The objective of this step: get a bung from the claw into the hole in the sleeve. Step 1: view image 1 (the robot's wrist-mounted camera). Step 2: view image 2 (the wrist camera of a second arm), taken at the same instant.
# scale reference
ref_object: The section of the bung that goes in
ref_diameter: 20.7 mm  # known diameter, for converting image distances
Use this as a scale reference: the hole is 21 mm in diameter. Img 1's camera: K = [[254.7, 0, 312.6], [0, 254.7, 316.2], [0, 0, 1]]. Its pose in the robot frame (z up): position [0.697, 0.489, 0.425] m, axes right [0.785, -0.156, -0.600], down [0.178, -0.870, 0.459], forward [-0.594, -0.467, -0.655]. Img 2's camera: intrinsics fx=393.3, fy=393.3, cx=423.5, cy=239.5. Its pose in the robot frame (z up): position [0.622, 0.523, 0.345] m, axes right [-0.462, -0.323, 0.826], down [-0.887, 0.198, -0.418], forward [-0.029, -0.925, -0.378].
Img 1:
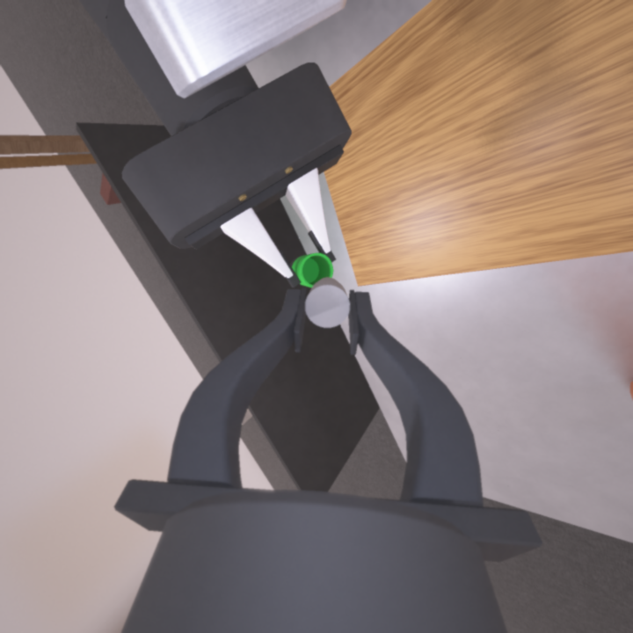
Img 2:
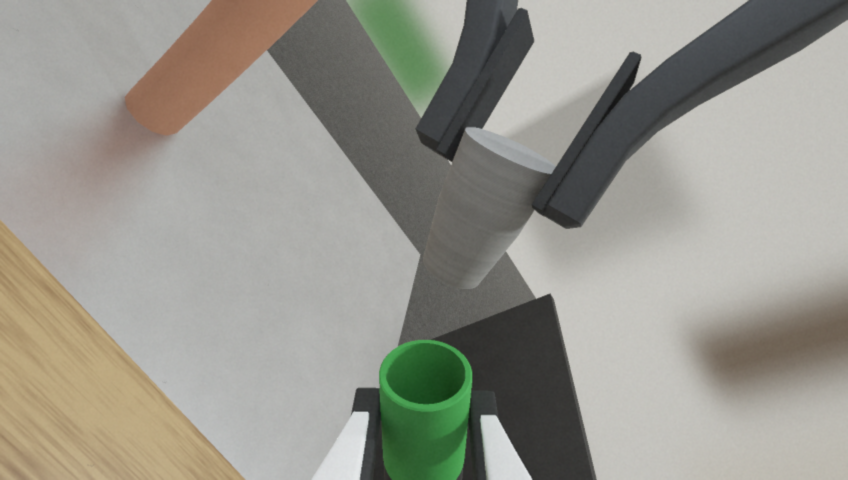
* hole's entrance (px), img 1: (317, 270)
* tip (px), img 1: (328, 290)
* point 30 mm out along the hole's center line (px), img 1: (330, 271)
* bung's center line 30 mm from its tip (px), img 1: (327, 305)
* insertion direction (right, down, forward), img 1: [-0.25, -0.18, 0.95]
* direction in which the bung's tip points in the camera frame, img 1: [0.07, -0.35, 0.93]
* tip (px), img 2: (451, 268)
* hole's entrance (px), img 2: (425, 370)
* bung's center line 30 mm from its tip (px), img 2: (505, 161)
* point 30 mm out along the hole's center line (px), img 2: (427, 274)
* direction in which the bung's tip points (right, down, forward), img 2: [-0.36, 0.81, 0.45]
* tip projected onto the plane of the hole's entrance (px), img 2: (447, 345)
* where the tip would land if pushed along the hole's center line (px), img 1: (317, 287)
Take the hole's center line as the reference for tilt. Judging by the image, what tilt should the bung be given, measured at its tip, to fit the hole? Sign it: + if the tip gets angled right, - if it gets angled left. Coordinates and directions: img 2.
21°
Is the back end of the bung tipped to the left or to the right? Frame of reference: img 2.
right
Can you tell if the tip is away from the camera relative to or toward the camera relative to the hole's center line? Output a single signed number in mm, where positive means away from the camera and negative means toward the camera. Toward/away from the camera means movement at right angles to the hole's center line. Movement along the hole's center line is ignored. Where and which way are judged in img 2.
9.9
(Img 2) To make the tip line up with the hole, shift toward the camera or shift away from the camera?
toward
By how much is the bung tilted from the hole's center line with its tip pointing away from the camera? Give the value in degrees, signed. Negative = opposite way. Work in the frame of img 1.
16
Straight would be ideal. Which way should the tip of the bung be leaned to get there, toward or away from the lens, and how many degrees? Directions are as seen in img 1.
Toward the lens, 16°
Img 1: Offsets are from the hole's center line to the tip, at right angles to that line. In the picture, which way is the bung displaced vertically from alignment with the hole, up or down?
Down
